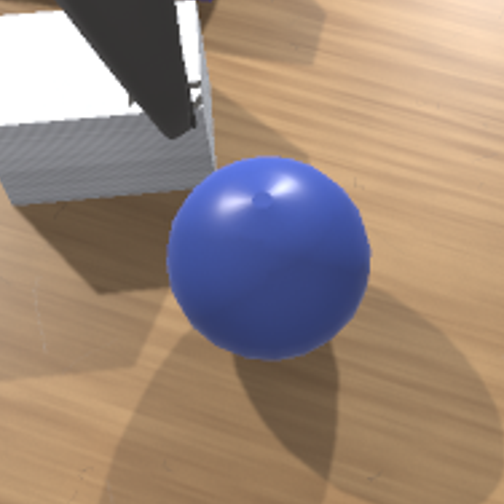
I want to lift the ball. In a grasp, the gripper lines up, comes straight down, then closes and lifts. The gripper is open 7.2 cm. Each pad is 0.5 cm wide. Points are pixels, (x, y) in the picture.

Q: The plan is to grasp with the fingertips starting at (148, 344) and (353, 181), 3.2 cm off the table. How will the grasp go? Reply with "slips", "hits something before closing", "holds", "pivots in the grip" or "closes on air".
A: holds
